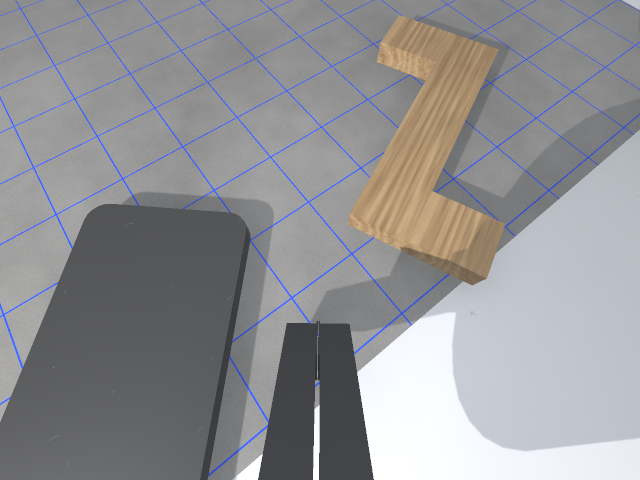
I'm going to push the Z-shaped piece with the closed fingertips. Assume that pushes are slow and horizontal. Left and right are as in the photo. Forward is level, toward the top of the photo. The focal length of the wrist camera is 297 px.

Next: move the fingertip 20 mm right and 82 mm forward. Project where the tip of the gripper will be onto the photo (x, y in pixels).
(359, 159)

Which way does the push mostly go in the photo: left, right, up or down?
up

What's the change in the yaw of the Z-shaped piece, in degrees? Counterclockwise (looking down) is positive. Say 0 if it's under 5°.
-9

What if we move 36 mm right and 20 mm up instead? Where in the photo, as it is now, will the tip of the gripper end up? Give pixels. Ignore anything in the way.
(427, 327)
